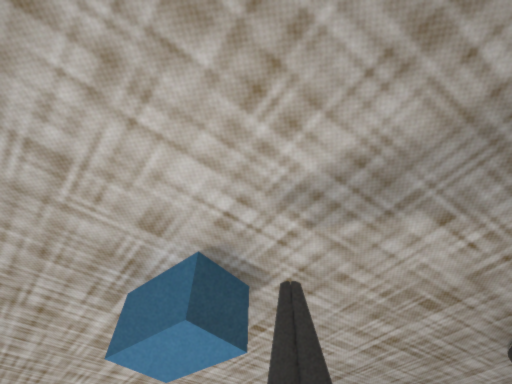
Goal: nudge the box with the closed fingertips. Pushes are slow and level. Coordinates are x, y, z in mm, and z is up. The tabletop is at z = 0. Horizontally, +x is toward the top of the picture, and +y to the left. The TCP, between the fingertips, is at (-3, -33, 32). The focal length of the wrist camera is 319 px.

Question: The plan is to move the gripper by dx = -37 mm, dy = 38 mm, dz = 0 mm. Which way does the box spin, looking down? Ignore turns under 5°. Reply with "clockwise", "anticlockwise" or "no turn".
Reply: no turn

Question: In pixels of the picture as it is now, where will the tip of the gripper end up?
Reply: (209, 327)

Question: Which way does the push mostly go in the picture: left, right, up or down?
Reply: left

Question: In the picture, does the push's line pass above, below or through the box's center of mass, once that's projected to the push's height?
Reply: Through it

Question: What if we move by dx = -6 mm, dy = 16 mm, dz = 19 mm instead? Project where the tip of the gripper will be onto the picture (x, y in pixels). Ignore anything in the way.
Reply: (253, 334)

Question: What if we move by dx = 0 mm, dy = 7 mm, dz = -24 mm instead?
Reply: (272, 242)
